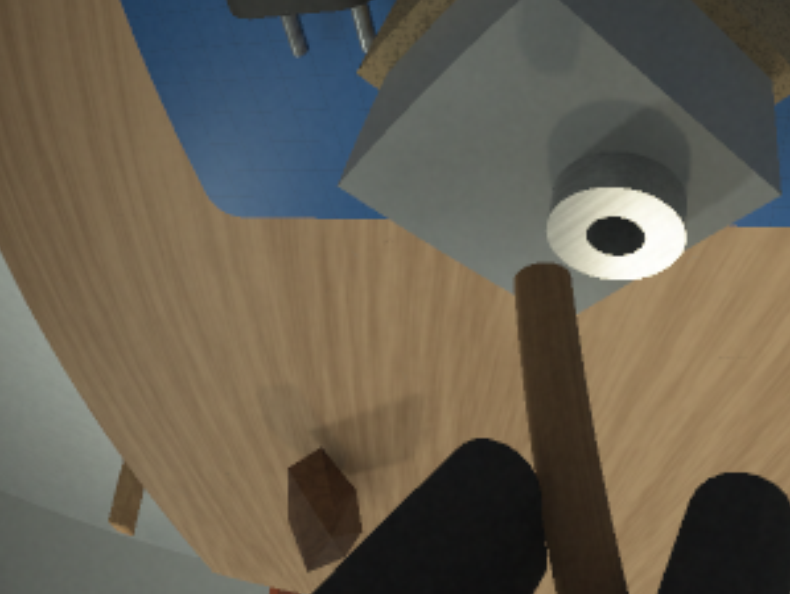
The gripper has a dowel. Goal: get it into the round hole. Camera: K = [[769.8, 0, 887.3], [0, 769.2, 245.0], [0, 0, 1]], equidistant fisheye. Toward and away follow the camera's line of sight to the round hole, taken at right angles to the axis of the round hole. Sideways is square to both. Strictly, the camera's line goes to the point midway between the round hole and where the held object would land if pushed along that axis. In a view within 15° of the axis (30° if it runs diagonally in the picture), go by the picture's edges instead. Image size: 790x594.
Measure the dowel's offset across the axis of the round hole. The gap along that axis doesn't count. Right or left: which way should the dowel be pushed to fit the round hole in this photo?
It should be pushed to the right.
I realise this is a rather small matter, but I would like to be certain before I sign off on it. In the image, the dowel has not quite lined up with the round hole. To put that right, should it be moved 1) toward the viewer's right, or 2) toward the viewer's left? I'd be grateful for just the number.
1
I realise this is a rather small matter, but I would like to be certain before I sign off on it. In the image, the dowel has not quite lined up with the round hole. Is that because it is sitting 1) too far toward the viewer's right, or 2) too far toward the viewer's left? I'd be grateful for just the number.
2
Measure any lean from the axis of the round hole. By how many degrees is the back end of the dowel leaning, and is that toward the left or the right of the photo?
12°, toward the right.
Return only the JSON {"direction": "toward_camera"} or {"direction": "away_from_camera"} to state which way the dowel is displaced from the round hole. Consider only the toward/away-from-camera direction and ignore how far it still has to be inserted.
{"direction": "toward_camera"}
